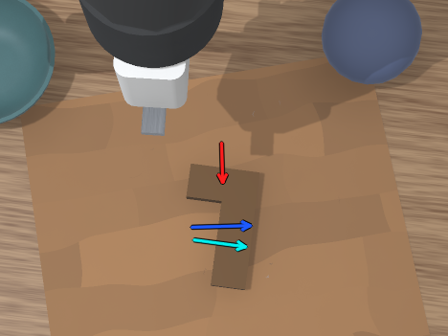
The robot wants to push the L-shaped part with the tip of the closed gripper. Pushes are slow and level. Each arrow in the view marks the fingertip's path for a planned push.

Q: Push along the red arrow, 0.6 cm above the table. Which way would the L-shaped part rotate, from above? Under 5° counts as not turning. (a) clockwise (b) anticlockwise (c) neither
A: c
